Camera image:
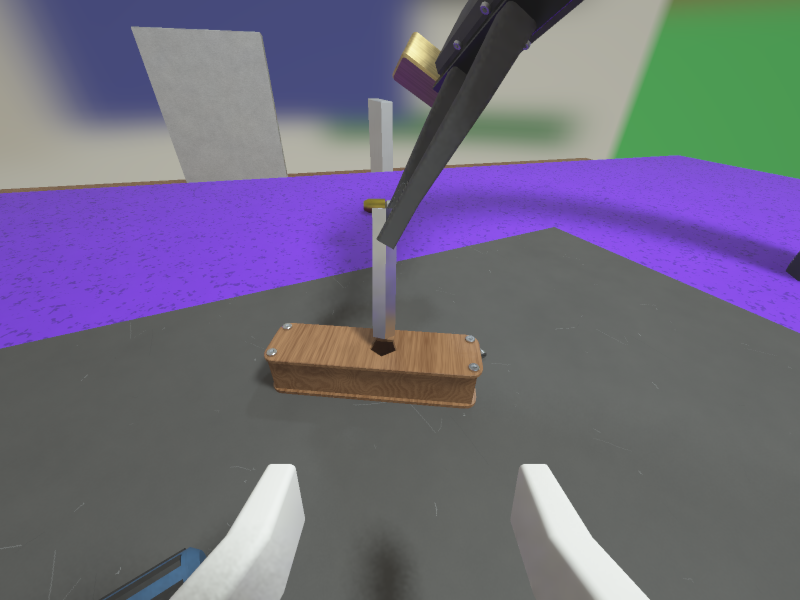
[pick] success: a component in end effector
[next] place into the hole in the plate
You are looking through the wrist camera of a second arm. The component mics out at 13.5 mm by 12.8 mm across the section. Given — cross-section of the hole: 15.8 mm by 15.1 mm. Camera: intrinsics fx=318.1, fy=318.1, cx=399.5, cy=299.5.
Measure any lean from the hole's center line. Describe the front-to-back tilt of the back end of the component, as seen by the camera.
Leaning away from the camera
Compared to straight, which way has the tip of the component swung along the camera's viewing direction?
Toward the camera
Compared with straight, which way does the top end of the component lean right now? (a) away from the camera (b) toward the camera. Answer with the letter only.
a
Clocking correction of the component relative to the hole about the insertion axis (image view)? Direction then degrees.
CW 16 deg
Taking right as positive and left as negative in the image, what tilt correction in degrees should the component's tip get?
2°
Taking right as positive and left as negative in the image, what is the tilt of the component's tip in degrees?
-2°
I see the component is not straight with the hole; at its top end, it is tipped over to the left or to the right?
It is tipped to the right.
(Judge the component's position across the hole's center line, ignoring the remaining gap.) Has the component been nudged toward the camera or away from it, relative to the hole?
Away from it
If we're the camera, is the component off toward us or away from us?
away from us
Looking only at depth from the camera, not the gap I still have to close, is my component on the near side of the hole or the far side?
It's on the far side.
